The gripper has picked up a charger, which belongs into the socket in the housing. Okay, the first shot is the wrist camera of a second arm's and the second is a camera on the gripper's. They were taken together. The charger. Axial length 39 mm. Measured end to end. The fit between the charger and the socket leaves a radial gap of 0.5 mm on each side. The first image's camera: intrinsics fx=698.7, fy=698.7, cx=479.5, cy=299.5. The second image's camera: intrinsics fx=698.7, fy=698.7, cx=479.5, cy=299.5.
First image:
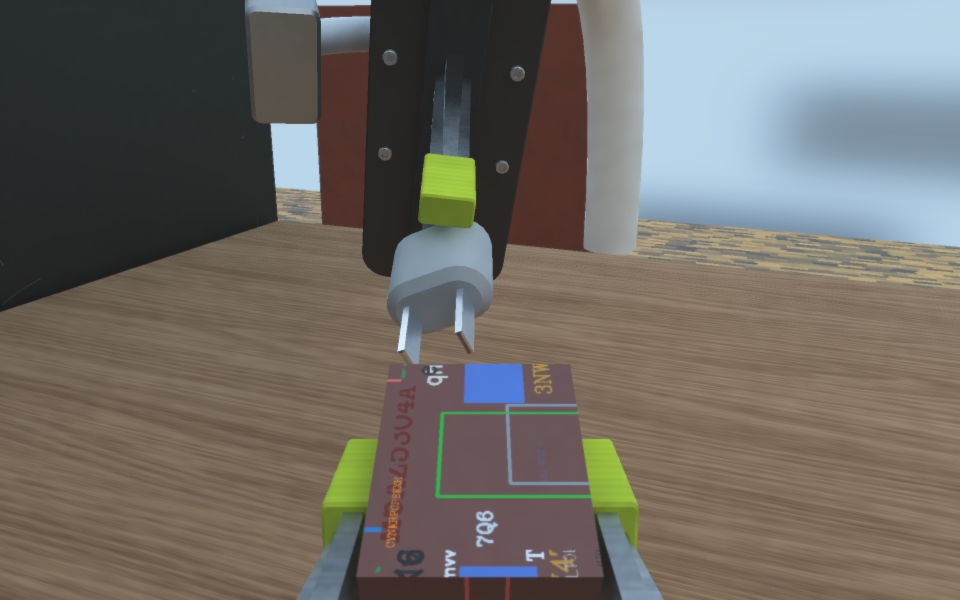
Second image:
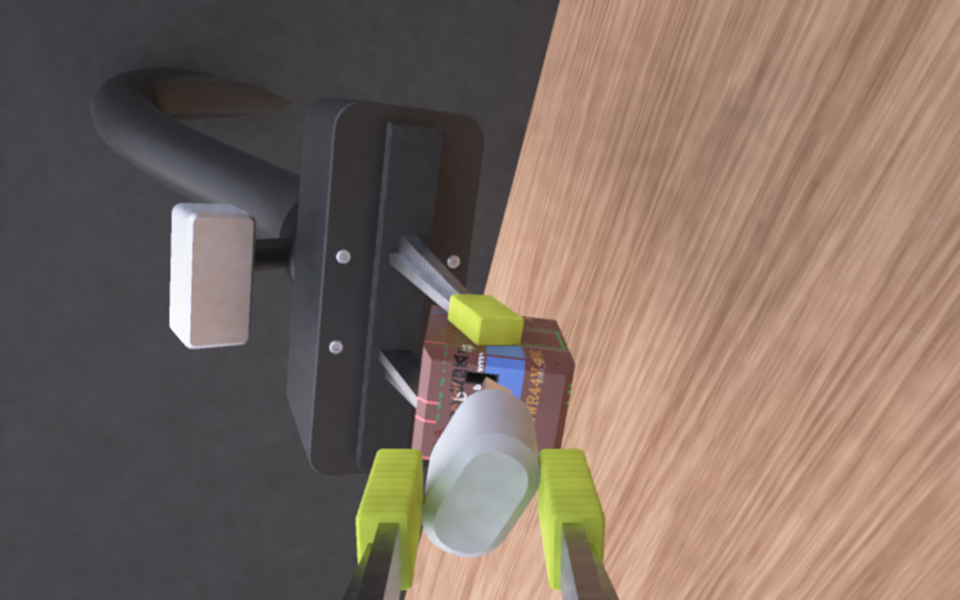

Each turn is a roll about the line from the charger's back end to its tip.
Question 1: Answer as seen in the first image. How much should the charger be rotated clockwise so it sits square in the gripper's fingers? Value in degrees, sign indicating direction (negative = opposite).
30.3
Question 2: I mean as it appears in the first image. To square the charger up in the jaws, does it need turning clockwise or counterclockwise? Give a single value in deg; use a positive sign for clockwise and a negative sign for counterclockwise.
30.3
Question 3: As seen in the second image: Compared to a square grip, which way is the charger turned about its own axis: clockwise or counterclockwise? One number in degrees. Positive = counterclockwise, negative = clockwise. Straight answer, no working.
-30.3
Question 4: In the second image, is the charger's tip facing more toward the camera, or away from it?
Away
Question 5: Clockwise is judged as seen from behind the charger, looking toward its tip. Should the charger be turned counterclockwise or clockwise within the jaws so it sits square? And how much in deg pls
Counterclockwise, 30.3°
